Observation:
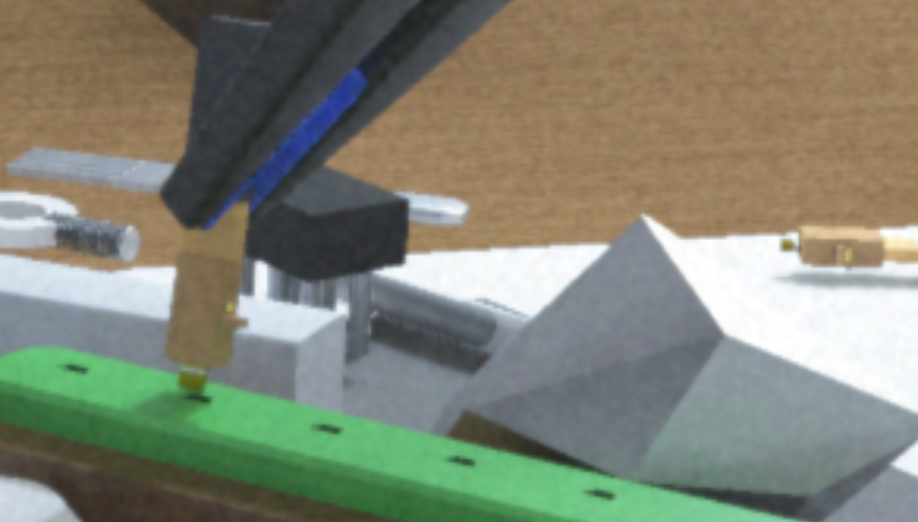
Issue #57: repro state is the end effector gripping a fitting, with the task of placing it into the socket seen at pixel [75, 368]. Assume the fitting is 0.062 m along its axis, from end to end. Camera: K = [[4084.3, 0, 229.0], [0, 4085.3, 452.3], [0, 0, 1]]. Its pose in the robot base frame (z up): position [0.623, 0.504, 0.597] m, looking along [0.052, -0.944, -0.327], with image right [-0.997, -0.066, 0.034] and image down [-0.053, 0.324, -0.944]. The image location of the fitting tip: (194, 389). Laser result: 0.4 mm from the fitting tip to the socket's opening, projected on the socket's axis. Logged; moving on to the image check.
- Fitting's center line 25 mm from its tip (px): (212, 241)

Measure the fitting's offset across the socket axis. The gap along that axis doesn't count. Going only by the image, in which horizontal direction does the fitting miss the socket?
Rightward

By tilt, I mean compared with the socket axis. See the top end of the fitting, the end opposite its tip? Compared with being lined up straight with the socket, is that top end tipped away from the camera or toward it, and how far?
Away from the camera, 9 degrees.

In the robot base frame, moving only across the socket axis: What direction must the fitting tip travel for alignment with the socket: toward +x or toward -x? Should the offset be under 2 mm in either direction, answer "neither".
+x

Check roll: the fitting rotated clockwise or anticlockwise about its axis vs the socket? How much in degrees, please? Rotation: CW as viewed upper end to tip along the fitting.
Unclear from this view: probably between 7° clockwise and 41° anticlockwise. I'd look again from closer, or from another side.
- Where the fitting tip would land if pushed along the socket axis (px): (194, 391)

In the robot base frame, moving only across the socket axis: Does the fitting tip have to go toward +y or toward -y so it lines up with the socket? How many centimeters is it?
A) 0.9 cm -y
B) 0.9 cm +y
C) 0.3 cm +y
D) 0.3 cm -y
A

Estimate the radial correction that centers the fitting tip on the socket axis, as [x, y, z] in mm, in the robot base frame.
[20.8, -9.0, 0.0]
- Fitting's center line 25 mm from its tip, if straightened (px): (198, 245)

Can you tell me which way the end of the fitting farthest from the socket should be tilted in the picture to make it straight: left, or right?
Left

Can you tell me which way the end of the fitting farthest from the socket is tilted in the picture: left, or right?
Right

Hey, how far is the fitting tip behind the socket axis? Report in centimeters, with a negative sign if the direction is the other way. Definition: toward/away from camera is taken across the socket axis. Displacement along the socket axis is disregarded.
-1.1

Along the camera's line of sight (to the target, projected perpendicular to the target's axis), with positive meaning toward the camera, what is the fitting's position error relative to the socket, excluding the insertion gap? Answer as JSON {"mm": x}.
{"mm": 11}
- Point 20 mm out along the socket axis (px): (78, 255)
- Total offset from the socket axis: 2.3 cm
